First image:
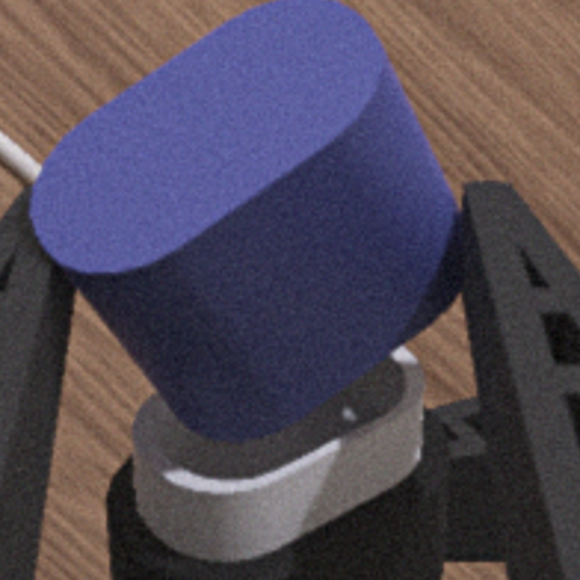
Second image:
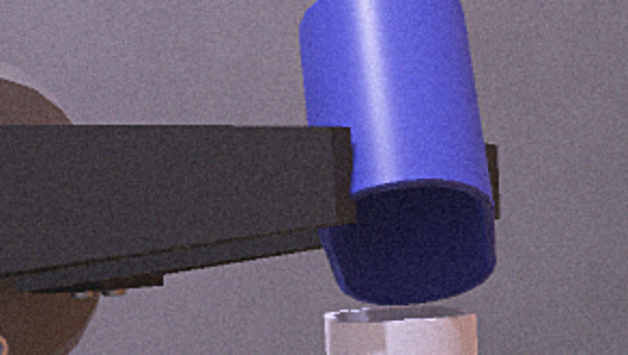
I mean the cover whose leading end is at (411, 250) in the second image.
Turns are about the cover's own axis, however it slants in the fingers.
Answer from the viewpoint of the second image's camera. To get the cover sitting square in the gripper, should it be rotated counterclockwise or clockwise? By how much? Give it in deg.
27.9° counterclockwise

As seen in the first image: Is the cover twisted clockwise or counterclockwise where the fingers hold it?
counterclockwise

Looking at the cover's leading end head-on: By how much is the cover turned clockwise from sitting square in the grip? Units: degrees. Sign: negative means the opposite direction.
27.9
